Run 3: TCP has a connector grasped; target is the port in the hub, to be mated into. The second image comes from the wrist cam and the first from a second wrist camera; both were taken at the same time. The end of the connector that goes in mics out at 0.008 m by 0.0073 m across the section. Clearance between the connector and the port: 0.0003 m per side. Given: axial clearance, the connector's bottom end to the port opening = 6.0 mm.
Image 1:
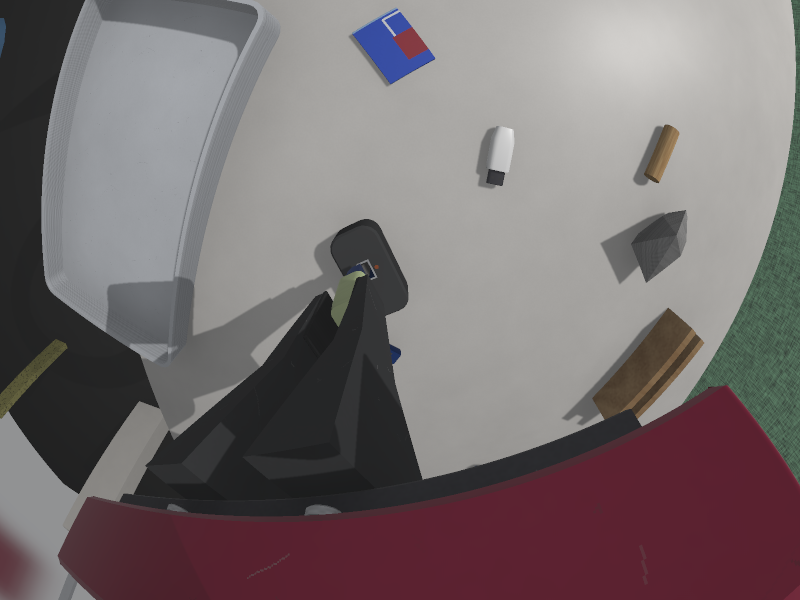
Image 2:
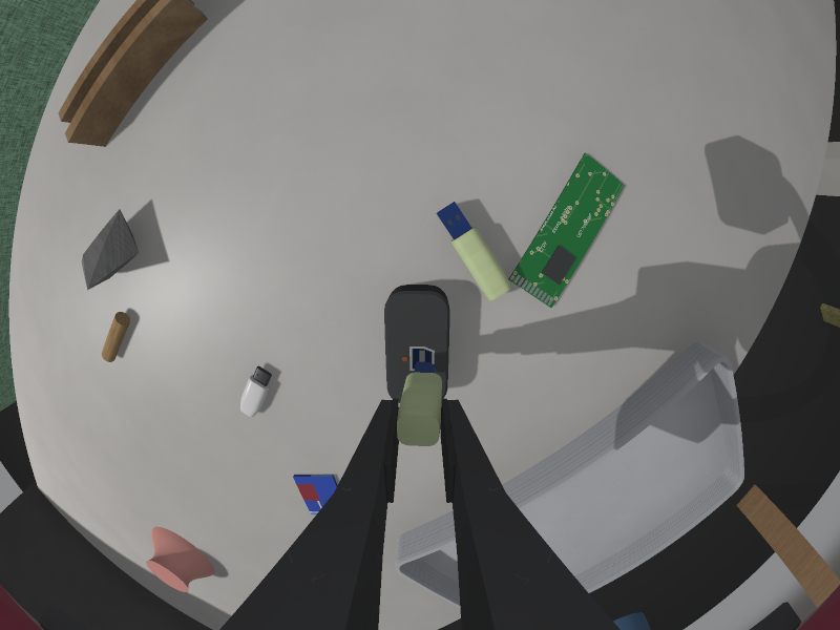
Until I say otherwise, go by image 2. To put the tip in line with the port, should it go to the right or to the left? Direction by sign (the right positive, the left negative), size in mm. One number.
-1.6
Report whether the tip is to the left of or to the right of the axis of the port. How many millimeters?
1.6 mm right
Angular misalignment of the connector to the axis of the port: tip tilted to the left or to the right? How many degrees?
3 degrees right
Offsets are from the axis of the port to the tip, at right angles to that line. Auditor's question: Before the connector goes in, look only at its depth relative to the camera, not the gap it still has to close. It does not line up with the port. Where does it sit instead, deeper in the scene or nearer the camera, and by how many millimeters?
Deeper in the scene, 2.5 mm
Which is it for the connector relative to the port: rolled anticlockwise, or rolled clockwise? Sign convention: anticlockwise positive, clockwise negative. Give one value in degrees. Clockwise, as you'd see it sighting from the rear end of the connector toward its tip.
0
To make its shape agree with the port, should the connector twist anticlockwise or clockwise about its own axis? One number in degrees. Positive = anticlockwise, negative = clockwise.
0
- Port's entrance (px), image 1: (363,272)
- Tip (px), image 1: (357,273)
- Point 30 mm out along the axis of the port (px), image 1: (356,302)
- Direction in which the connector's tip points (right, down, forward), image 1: [-0.05, -0.45, 0.89]
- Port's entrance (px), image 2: (422,358)
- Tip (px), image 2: (425,371)
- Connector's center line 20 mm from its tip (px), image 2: (422,397)
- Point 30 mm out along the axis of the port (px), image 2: (420,396)
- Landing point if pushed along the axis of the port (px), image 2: (425,365)
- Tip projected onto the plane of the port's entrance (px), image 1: (358,268)
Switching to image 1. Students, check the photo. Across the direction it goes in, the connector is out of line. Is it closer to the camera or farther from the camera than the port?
Closer
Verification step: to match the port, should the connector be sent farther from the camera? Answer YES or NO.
YES
